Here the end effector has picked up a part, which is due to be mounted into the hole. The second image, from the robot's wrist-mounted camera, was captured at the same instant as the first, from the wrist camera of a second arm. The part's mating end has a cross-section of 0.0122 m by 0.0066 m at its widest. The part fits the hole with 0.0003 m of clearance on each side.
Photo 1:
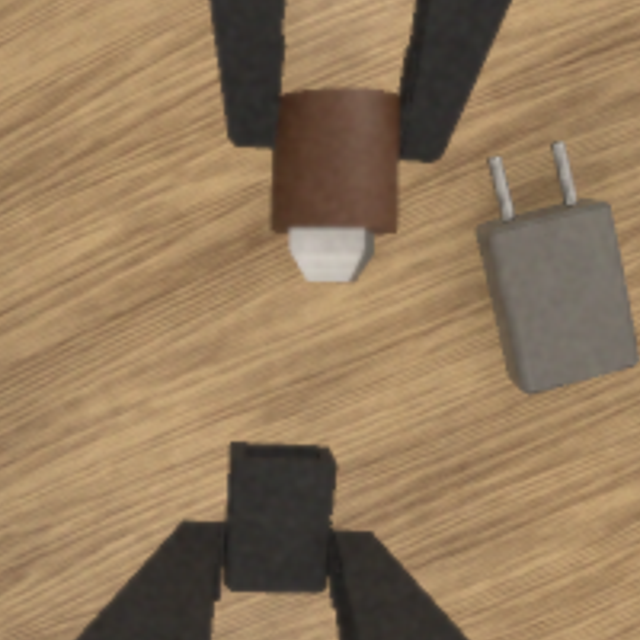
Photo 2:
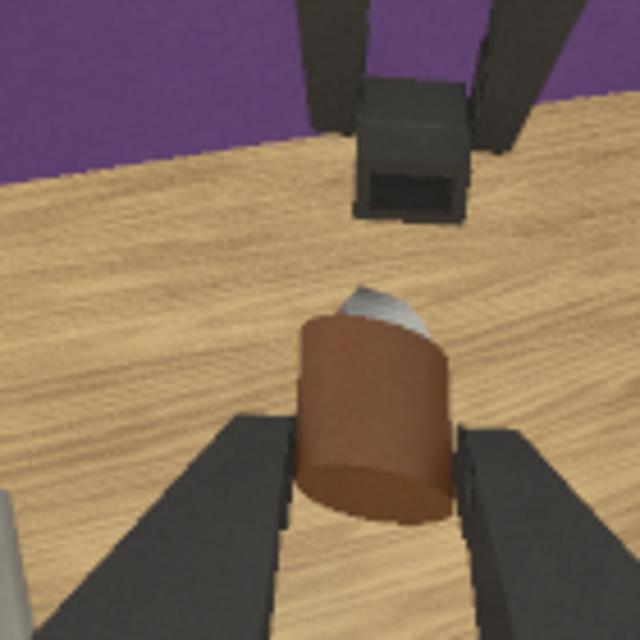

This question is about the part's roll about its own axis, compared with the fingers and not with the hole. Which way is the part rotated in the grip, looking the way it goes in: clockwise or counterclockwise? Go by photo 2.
clockwise
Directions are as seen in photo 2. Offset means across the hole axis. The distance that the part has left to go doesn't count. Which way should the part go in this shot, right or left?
It should go right.
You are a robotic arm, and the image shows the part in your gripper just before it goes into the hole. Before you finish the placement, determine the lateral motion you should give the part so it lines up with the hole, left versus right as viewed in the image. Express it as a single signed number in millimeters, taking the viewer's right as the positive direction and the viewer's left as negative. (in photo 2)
+5.0 mm
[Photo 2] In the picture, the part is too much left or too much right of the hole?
Too much left
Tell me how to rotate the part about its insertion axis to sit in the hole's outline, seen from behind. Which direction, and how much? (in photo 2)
Counterclockwise, 25 degrees
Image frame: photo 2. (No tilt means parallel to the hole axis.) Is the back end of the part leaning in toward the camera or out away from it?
away
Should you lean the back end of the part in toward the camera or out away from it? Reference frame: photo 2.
toward
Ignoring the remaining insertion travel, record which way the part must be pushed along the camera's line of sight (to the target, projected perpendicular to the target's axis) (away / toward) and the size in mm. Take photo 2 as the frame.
Away, 5.8 mm
